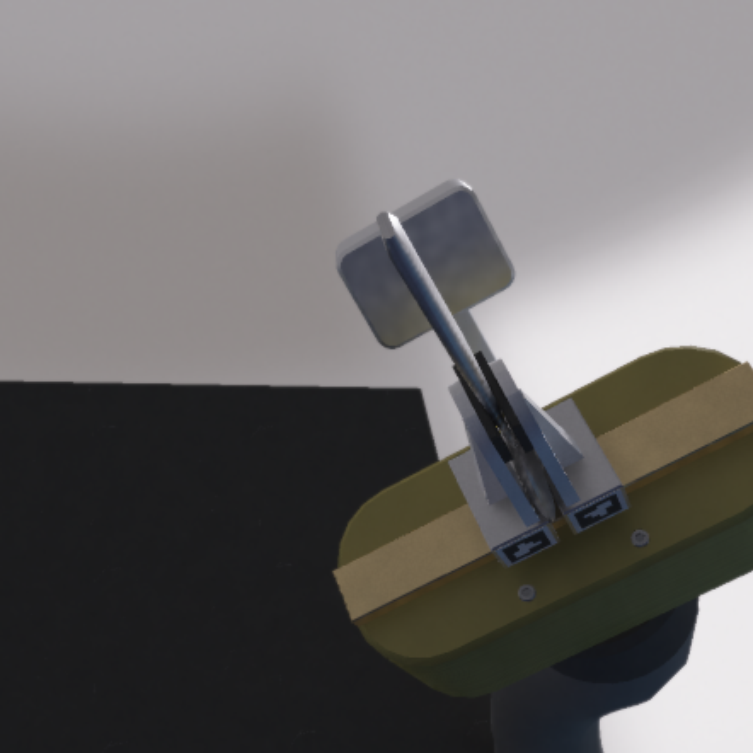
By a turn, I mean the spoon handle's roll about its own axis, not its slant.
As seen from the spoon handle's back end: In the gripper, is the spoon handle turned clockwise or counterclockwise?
Counterclockwise
